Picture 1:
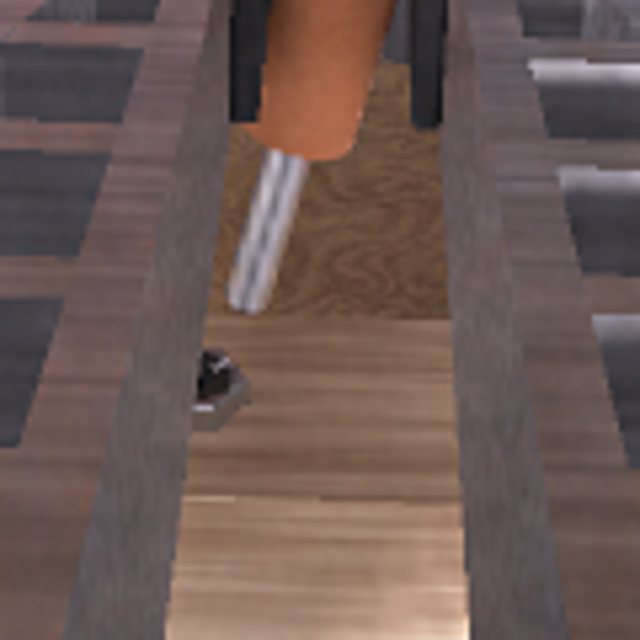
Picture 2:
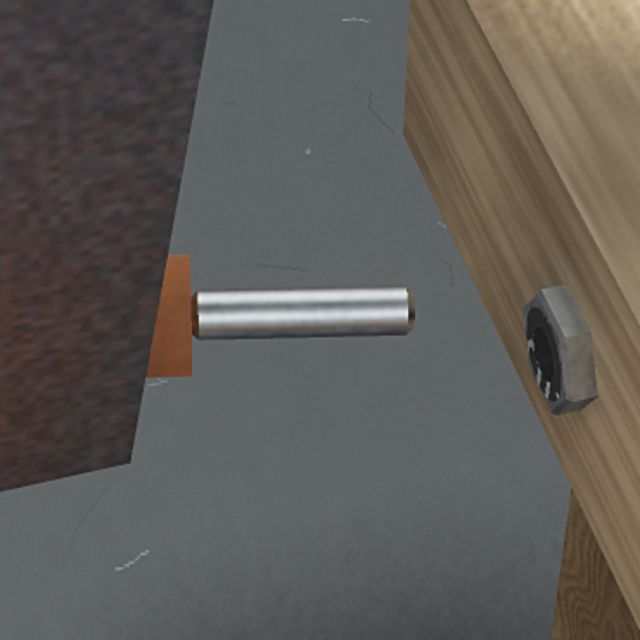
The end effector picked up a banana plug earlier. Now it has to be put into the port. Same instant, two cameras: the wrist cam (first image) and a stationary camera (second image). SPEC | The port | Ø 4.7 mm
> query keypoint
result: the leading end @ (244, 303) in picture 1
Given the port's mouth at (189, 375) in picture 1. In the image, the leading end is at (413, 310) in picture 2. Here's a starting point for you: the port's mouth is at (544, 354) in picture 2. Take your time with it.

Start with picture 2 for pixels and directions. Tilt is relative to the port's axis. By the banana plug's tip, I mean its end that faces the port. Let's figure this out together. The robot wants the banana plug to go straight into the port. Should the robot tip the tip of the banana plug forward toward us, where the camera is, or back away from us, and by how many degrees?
Back away from us, 8 degrees.

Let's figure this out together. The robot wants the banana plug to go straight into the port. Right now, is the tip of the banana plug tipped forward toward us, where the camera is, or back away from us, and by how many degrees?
Forward toward us, 8 degrees.
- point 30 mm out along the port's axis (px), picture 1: (188, 77)

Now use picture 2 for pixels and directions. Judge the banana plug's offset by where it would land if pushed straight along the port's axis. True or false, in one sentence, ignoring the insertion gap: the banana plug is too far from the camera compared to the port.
True, it is too far from the camera.
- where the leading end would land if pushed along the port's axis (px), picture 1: (243, 396)
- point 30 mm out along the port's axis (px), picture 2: (187, 432)
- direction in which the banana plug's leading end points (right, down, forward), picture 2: [0.99, -0.02, 0.10]
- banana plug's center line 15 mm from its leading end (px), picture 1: (287, 158)
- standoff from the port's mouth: 10 mm
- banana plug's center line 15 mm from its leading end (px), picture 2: (227, 314)
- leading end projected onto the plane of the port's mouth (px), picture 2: (525, 286)

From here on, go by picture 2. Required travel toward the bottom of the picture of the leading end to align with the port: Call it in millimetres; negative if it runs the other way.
6

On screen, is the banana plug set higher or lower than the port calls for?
higher

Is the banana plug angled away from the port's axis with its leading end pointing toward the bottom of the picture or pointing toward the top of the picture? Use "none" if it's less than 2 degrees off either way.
down

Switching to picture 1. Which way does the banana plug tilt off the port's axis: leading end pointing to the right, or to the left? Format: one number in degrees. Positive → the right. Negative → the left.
-13

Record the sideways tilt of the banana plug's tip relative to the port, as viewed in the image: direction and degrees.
Left, 13°

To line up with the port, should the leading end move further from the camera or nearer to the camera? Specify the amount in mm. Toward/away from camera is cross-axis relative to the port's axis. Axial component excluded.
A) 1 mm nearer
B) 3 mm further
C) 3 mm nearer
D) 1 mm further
B

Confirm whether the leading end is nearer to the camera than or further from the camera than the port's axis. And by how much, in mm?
3 mm nearer
